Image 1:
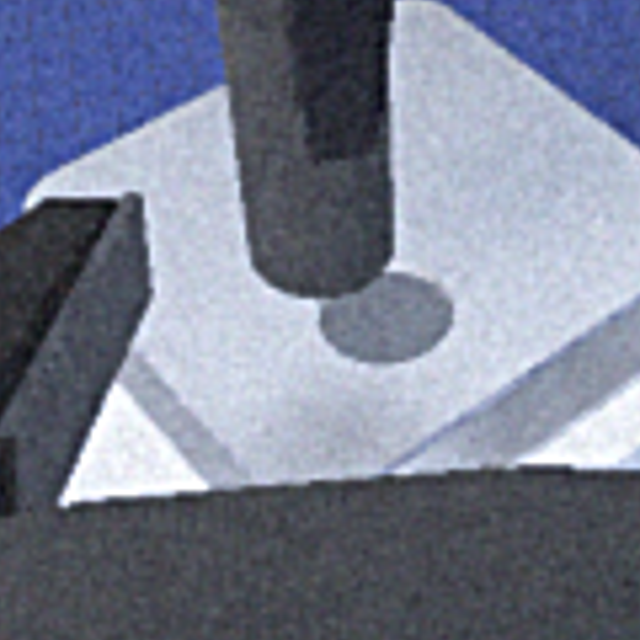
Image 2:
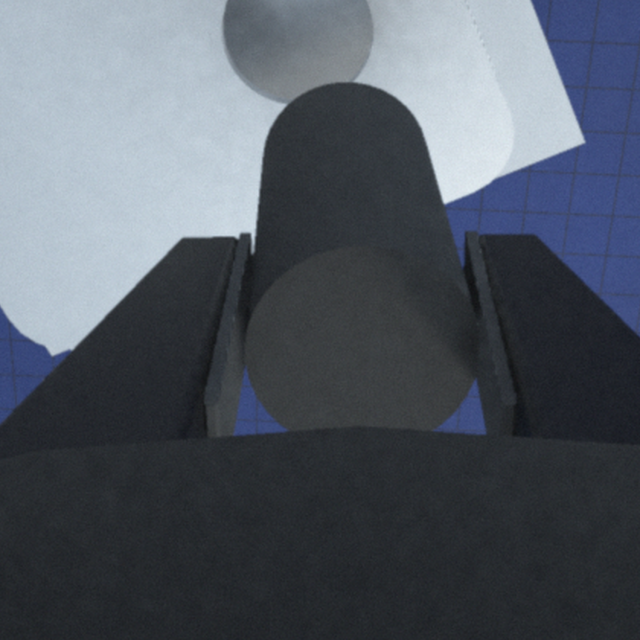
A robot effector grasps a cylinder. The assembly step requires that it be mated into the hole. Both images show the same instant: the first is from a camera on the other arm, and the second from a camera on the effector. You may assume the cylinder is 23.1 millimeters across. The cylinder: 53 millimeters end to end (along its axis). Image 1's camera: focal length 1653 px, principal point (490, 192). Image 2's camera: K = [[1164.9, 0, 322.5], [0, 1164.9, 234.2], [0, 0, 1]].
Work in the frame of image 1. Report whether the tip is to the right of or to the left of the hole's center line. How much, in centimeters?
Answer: 0.94 cm left
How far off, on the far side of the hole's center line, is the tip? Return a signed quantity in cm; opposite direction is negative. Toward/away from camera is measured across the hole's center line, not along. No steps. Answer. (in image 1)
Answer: -0.93
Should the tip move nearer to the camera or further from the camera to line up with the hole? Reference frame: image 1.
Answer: further
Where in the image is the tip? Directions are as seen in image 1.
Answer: (321, 243)
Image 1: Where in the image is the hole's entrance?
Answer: (385, 311)
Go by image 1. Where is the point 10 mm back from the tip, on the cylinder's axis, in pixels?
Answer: (318, 199)
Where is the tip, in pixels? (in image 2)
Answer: (345, 161)
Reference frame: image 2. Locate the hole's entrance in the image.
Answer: (297, 32)
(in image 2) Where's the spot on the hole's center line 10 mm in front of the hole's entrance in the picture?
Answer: (294, 50)
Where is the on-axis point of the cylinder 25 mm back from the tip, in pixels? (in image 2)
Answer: (352, 235)
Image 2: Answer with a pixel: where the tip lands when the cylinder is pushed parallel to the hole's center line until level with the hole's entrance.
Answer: (346, 97)
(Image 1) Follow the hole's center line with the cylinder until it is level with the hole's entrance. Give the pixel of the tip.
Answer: (335, 358)
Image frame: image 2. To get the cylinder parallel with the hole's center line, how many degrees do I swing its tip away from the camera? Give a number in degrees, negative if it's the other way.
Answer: -1
